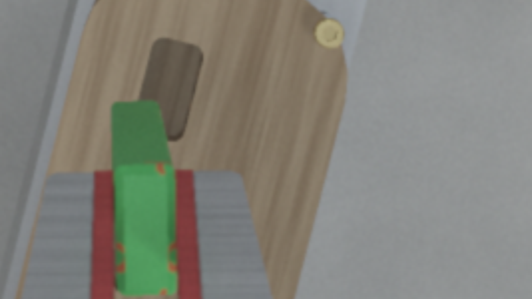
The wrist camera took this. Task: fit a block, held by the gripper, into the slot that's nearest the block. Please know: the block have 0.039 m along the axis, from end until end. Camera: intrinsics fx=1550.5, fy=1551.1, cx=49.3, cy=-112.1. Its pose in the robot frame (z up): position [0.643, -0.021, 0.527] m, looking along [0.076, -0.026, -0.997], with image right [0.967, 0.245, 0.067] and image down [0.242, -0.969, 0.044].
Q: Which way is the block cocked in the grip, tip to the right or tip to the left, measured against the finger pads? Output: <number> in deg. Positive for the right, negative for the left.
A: -2

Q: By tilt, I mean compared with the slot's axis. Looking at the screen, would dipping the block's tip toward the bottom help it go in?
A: Yes

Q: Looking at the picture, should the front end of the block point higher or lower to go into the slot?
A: lower

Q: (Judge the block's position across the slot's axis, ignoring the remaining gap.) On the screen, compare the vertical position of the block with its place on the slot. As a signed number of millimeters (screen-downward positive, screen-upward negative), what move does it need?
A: -1.2 mm

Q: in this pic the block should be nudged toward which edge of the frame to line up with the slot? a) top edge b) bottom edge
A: a

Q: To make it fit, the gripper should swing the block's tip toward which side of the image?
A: Right

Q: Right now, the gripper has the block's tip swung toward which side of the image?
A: Left

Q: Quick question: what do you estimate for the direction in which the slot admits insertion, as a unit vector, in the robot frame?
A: [0.13, 0.00, -0.99]

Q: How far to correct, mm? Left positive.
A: -5.3 mm

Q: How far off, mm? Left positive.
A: 5.3 mm

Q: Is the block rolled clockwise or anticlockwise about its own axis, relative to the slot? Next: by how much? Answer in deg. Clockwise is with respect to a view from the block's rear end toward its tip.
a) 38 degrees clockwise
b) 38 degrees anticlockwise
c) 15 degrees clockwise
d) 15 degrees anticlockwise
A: d

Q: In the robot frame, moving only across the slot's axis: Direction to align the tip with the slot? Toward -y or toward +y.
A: +y

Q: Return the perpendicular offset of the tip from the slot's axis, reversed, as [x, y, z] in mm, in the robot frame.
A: [4.8, 2.4, 0.6]

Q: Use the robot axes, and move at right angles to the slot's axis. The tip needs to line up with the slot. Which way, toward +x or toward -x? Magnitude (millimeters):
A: +x, 4.8 mm
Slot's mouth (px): (168, 89)
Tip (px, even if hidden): (135, 153)
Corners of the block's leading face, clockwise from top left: (117, 106), (152, 106), (154, 199), (119, 199)
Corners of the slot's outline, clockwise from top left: (154, 34), (206, 47), (181, 144), (129, 131)
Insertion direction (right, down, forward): [0.06, -0.01, 1.00]
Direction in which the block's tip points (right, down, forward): [0.03, -0.05, 1.00]

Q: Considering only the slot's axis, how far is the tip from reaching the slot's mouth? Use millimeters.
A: Can't tell exactly from nearly end-on: about 35 to 62 mm. A look from the side would help.
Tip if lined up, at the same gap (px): (175, 144)
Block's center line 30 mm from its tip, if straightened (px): (135, 201)
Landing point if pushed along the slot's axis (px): (136, 96)
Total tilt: 3 degrees
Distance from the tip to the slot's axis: 5.4 mm
